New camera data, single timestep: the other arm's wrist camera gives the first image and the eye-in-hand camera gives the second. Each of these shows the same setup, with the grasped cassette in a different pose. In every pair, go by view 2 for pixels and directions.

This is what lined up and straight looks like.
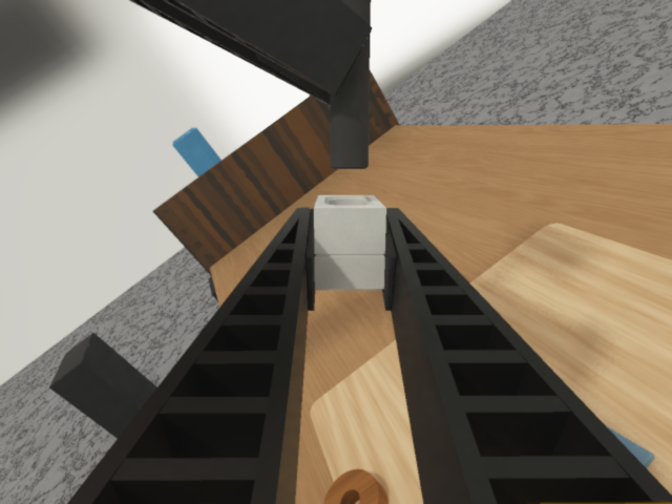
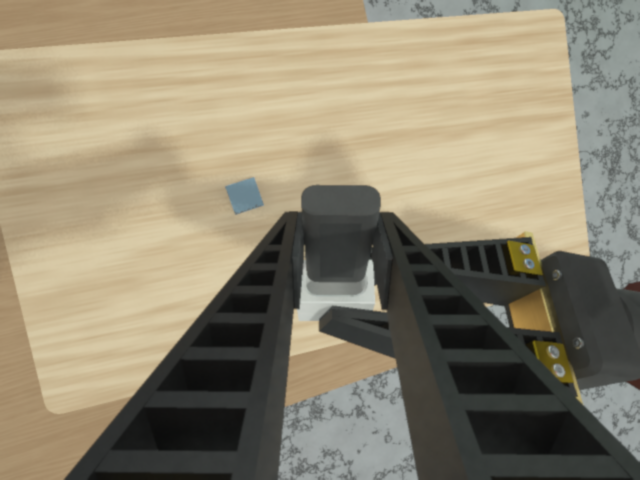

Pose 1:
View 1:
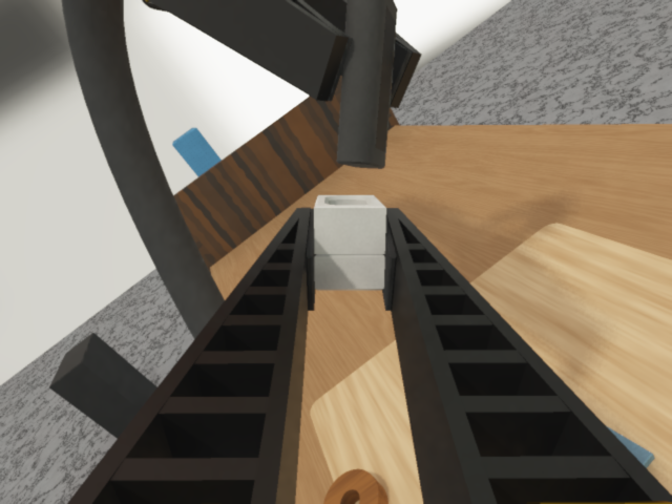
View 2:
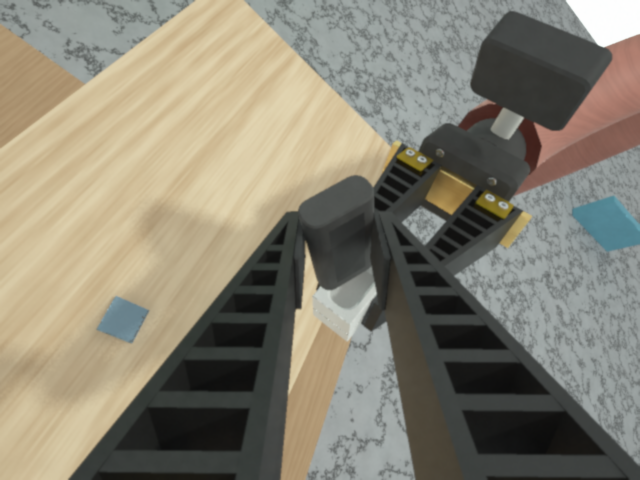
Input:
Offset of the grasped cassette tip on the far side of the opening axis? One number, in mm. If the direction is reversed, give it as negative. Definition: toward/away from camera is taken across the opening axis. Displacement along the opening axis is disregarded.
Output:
0.1
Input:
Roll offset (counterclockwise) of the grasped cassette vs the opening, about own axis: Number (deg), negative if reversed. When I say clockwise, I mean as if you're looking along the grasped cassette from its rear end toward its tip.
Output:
-20
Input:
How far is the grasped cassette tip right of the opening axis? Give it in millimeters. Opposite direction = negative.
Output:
-4.9
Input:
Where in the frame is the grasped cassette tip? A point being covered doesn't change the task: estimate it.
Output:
(344, 269)
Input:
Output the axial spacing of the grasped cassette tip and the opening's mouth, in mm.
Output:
10.2

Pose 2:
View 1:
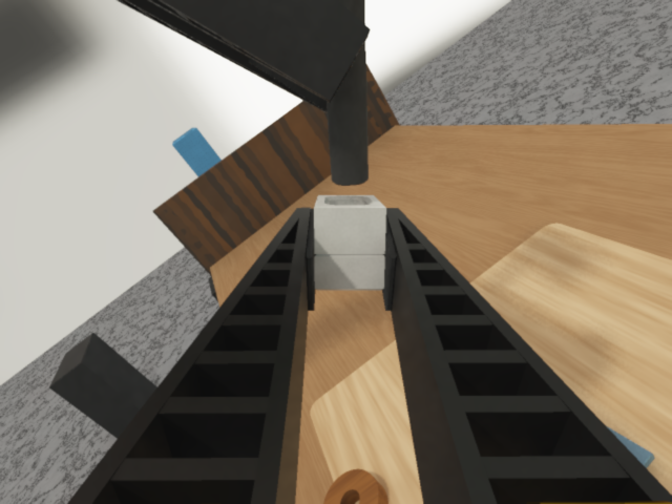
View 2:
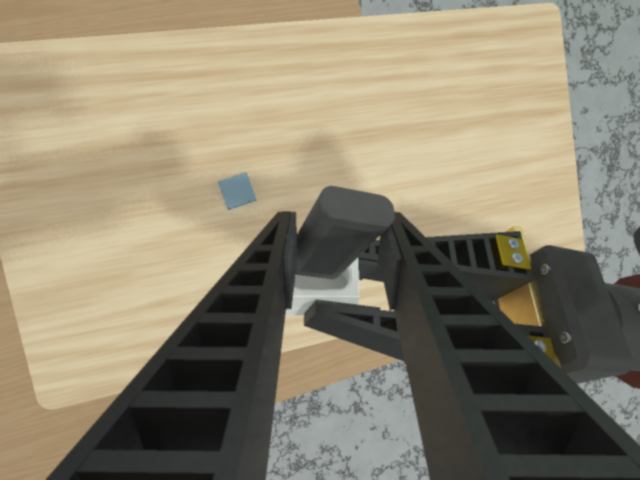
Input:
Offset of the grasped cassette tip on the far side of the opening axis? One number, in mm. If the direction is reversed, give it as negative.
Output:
0.4
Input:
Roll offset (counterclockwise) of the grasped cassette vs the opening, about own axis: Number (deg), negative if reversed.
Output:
0
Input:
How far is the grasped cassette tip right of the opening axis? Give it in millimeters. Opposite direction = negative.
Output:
-2.6
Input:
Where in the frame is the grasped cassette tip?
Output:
(312, 264)
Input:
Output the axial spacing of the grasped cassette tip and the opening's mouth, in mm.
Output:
8.4

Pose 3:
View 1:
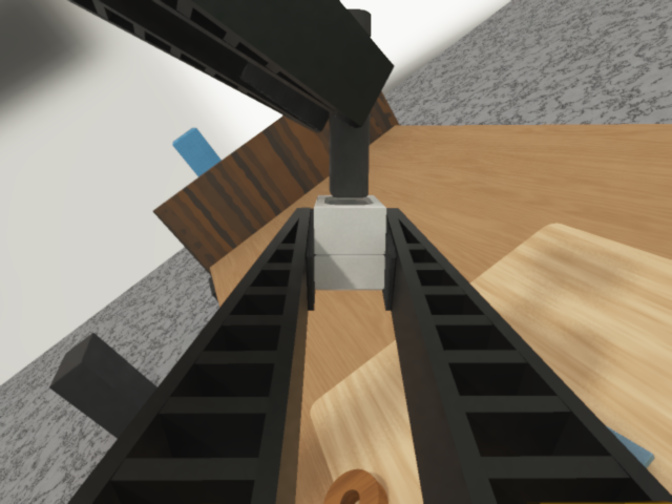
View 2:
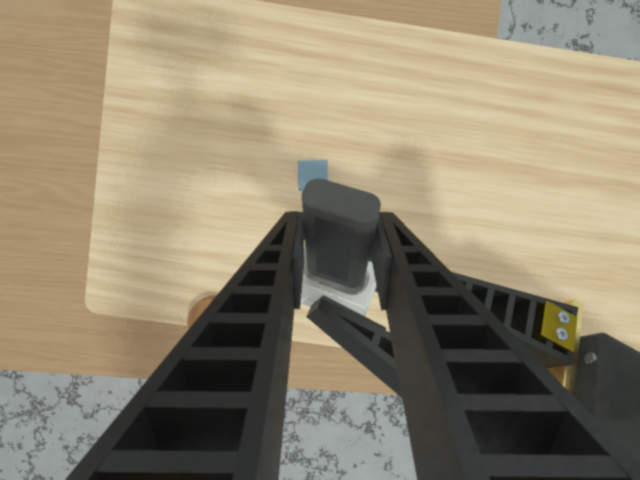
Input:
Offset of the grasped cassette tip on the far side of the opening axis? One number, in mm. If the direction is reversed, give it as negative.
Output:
-0.1
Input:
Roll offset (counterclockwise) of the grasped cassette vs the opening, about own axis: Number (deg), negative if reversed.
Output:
2
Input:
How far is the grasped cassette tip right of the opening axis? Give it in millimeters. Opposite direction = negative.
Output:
-0.1
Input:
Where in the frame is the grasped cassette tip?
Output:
(336, 270)
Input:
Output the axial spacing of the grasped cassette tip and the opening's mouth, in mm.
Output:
1.8
